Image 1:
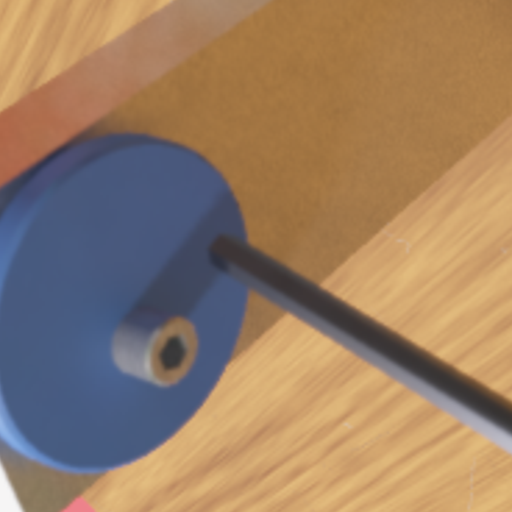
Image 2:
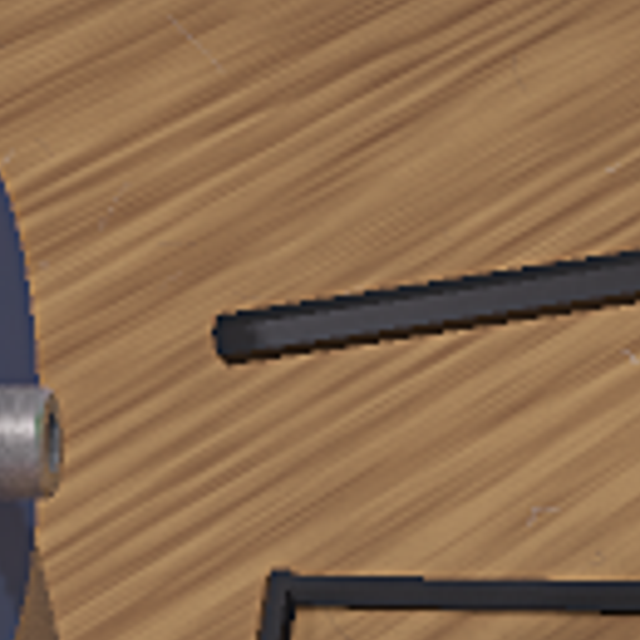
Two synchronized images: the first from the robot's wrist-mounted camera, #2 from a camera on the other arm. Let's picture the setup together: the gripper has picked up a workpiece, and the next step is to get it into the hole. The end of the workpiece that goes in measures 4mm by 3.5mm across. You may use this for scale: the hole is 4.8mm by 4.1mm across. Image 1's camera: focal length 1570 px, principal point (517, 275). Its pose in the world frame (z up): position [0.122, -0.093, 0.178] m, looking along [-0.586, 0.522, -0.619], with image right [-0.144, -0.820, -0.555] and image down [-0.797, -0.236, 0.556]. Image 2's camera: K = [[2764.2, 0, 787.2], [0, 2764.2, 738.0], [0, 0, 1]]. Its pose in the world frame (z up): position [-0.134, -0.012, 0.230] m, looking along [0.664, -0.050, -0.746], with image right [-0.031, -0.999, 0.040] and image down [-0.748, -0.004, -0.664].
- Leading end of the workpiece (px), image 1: (221, 248)
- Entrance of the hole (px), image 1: (173, 352)
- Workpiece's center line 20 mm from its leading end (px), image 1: (335, 319)
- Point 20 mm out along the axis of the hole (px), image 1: (304, 401)
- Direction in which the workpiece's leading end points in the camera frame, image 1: [-0.68, -0.36, 0.64]
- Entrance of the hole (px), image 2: (52, 443)
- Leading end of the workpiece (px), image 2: (219, 340)
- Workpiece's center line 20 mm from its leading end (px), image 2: (472, 301)
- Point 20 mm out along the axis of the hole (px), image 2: (332, 445)
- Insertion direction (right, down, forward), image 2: [-1.00, 0.00, -0.05]
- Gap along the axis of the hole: 9.9 mm
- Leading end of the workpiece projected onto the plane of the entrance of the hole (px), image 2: (88, 339)
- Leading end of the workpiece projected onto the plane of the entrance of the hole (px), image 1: (156, 228)
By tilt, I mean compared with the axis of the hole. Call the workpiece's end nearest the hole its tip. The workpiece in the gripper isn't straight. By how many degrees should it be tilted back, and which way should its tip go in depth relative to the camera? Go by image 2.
9°, tip toward the camera
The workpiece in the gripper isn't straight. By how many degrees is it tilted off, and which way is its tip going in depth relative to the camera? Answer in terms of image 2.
9°, tip away from the camera
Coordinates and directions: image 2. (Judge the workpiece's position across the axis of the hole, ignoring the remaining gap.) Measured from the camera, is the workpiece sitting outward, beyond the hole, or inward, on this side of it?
Outward
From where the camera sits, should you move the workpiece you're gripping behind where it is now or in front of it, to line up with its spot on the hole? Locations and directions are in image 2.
In front
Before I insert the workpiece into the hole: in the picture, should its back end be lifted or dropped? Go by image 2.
Dropped
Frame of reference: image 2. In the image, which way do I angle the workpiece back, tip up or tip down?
Tip up
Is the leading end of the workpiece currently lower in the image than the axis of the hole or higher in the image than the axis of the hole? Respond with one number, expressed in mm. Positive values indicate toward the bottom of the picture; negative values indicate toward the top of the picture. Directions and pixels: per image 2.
-7.7
